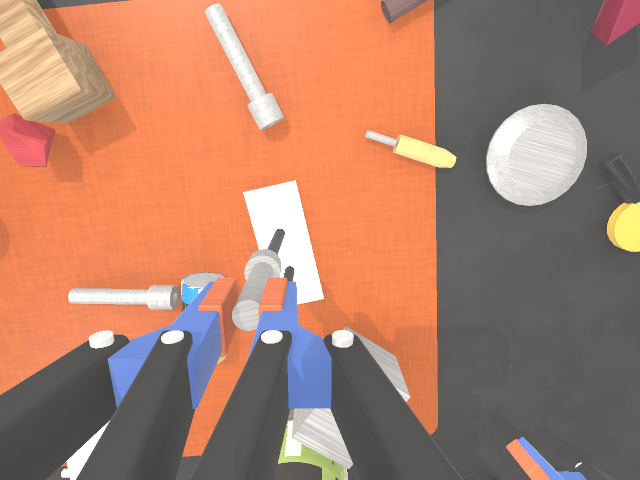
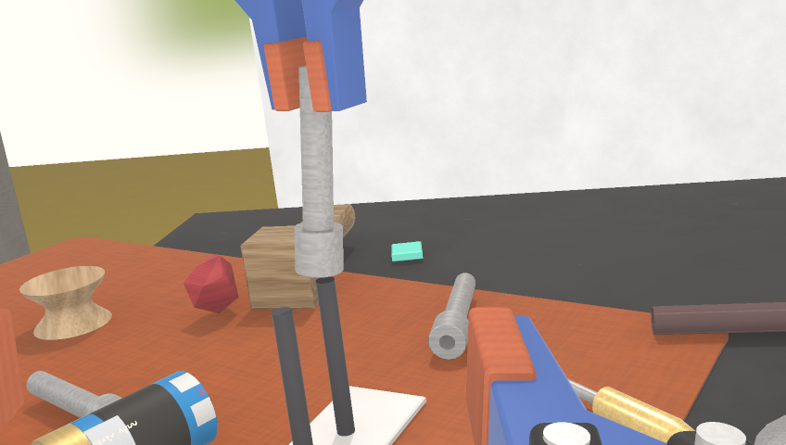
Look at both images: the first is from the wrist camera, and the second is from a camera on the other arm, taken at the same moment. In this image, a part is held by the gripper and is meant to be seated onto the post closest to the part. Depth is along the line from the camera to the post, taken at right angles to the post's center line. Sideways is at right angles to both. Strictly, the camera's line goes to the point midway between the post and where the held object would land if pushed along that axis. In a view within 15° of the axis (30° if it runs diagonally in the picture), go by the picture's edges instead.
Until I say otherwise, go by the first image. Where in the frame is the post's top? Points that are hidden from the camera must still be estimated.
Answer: (268, 261)

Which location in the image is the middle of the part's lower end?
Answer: (265, 265)

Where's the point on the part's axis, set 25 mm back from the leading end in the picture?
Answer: (259, 280)

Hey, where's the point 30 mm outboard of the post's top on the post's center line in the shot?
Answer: (258, 286)

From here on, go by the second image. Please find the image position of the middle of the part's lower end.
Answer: (319, 270)

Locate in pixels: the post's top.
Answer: (325, 279)

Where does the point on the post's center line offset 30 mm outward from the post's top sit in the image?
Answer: (312, 185)

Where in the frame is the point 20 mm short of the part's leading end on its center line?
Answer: (318, 207)

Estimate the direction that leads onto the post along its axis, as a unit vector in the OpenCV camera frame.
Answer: [0.11, 0.95, 0.29]

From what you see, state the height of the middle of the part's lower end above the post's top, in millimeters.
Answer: 3.2

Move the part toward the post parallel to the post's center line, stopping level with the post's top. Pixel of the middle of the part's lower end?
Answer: (320, 280)

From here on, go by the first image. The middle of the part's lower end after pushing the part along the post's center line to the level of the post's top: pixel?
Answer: (266, 262)

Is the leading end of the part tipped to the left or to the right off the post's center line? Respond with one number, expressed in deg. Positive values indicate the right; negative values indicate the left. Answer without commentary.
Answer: -1.2

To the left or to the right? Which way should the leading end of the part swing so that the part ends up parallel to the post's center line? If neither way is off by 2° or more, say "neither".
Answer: neither

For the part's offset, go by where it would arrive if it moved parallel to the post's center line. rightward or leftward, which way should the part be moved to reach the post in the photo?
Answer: rightward

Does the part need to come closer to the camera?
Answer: Yes.

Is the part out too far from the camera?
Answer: Yes

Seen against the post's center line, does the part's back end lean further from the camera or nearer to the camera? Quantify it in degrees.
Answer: 6.4° nearer

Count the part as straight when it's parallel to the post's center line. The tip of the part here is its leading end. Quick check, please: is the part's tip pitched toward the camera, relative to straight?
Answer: No
